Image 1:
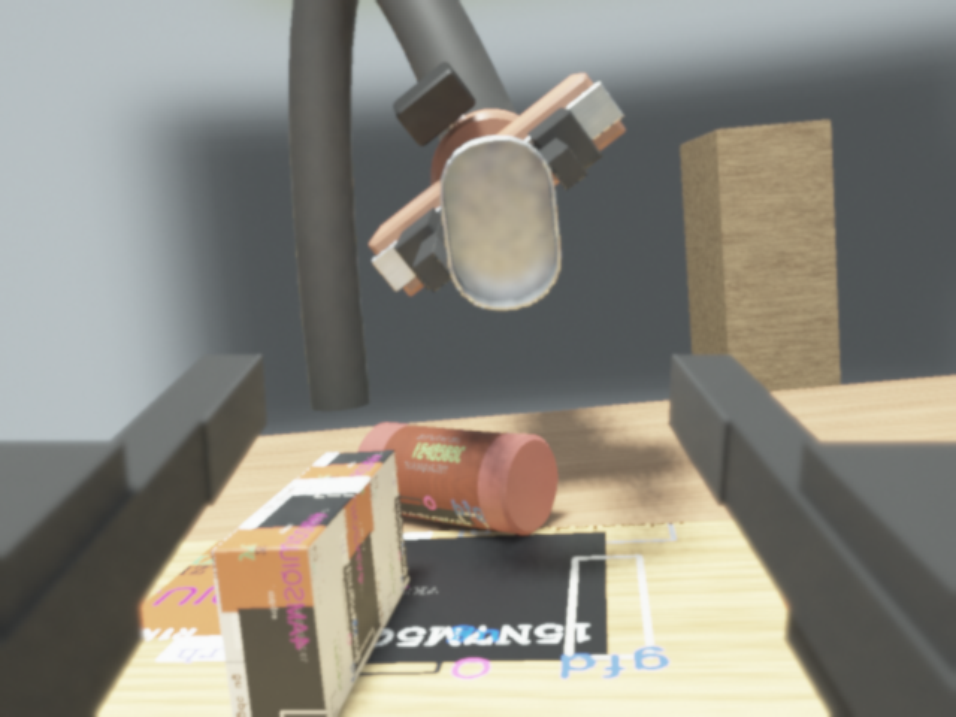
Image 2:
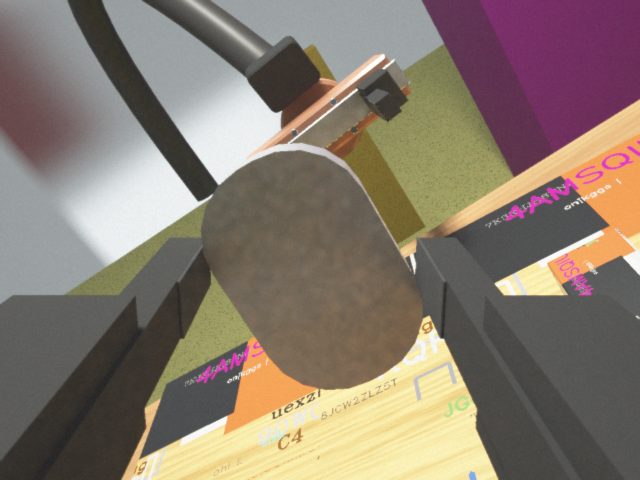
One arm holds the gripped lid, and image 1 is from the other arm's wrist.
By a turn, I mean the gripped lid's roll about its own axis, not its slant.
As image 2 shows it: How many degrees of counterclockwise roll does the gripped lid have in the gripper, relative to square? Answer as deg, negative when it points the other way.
+31
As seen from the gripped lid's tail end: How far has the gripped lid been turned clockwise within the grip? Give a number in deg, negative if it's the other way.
-31
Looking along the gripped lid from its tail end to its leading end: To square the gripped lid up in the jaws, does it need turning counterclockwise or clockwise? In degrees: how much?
Clockwise, 31°
